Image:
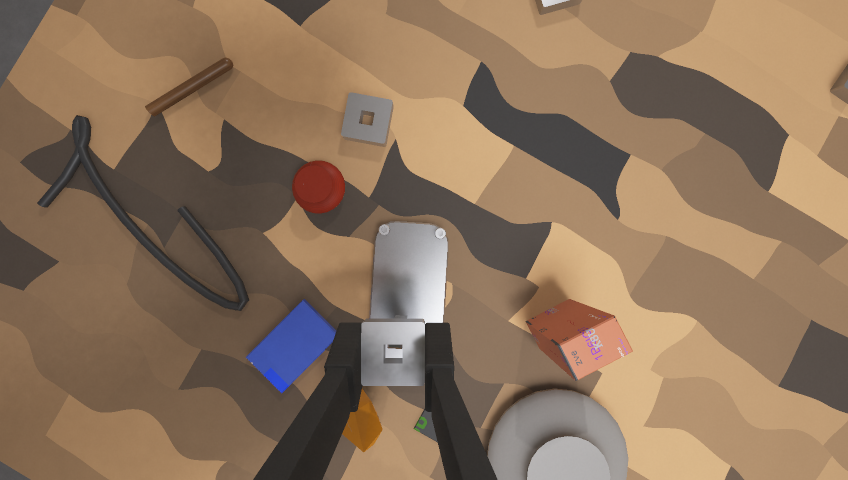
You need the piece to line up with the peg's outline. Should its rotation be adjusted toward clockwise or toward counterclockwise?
It should be adjusted toward clockwise.

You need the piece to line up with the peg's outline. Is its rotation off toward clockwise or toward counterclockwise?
It's off toward counterclockwise.

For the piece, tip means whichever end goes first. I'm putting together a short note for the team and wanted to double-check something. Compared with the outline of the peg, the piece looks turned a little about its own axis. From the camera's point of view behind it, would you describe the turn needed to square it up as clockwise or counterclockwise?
Clockwise
